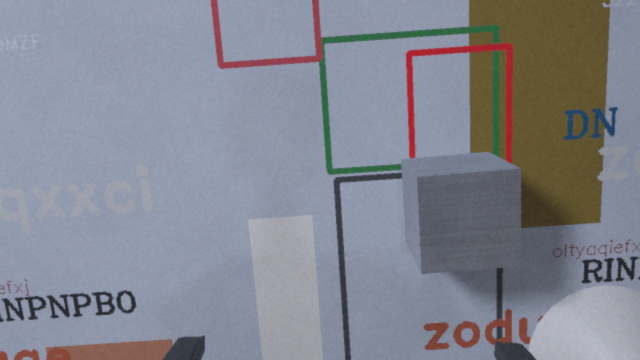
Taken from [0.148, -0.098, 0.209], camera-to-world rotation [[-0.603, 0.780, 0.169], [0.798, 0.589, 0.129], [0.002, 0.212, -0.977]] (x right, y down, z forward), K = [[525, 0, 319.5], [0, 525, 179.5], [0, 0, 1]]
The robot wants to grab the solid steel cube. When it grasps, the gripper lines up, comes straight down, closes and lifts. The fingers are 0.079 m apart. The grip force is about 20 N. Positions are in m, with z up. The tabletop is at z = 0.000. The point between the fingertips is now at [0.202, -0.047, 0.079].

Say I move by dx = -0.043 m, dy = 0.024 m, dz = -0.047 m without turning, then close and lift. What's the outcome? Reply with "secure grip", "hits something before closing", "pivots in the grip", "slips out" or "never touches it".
secure grip

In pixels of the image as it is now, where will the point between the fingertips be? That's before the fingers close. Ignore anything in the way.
[469, 224]

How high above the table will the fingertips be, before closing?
0.031 m

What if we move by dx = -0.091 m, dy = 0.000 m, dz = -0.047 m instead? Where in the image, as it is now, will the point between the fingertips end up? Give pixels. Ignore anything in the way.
[509, 72]

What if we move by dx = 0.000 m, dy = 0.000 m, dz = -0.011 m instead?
[348, 325]

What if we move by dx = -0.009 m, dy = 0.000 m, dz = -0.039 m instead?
[358, 267]

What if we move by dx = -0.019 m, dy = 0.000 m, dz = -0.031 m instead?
[379, 254]

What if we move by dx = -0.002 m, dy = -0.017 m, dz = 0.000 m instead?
[304, 304]

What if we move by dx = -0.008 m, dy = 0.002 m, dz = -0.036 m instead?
[362, 276]

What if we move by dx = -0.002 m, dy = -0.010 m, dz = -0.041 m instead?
[323, 262]
